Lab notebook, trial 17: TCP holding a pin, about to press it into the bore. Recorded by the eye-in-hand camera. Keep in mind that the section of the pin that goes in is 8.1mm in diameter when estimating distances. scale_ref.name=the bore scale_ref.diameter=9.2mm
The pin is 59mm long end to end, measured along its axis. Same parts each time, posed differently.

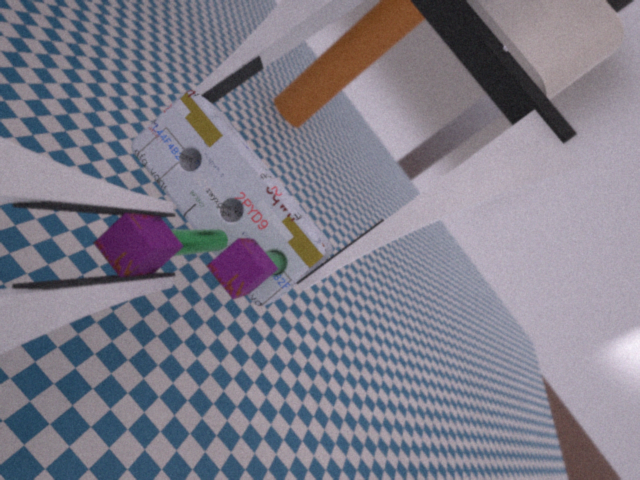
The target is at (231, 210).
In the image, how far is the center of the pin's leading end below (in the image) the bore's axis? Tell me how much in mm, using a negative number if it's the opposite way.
11.6
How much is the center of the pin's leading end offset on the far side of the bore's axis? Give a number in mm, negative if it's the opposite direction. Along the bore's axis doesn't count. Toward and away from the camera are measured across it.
3.8
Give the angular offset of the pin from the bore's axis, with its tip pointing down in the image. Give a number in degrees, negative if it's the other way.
-2
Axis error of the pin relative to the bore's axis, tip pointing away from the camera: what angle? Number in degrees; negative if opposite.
-2

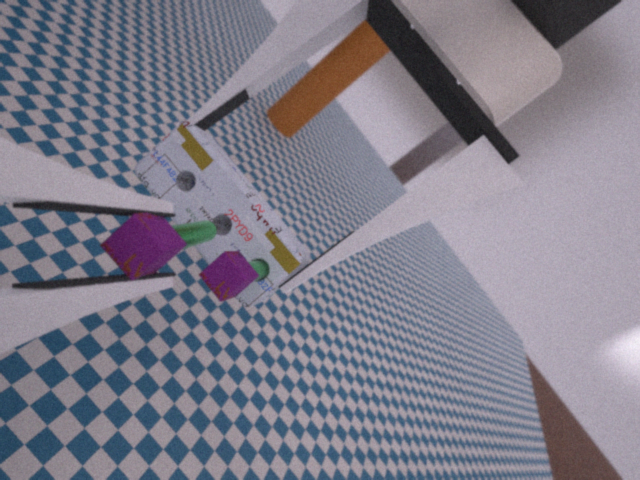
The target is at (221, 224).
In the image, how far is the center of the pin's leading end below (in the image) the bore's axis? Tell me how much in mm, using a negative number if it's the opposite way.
3.0
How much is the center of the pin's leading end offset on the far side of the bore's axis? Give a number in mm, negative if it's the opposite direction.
-4.9
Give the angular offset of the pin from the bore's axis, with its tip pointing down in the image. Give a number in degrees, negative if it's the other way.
-5
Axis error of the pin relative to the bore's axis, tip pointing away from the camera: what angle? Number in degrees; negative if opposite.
5

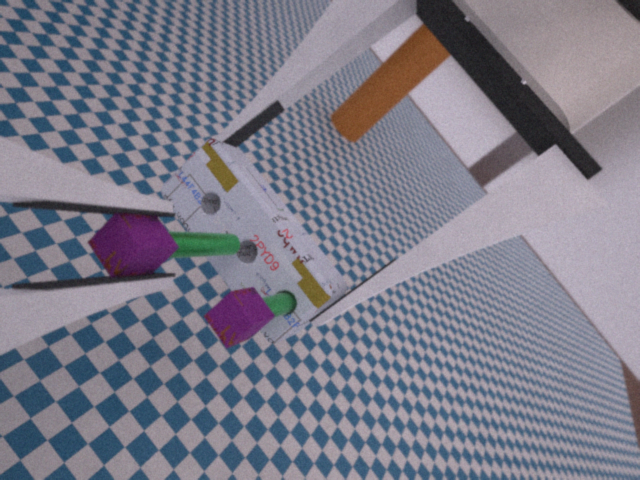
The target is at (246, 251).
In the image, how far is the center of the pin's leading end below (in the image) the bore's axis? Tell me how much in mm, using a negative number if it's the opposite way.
-2.9
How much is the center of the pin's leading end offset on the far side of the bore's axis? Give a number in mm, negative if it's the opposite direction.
-0.1
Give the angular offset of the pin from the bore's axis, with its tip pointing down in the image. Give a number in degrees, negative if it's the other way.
0
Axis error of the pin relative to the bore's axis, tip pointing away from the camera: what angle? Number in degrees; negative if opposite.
0

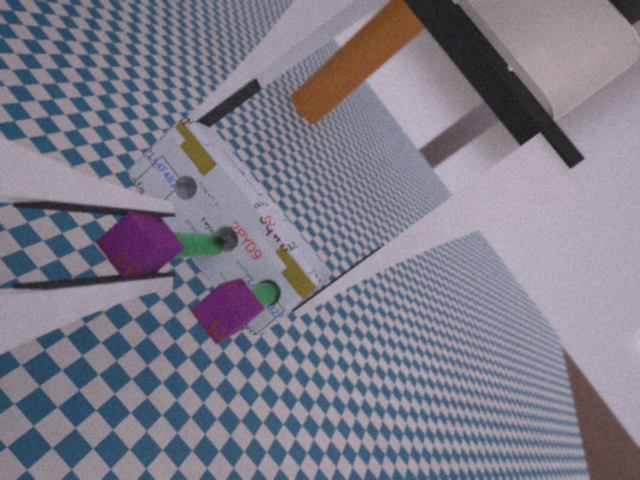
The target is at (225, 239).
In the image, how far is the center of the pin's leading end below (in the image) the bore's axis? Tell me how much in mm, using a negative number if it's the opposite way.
1.6
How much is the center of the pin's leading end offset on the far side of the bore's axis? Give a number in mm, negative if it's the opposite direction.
4.4
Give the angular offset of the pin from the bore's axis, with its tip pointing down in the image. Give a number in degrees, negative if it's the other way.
2
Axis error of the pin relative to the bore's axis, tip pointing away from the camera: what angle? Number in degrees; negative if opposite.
4
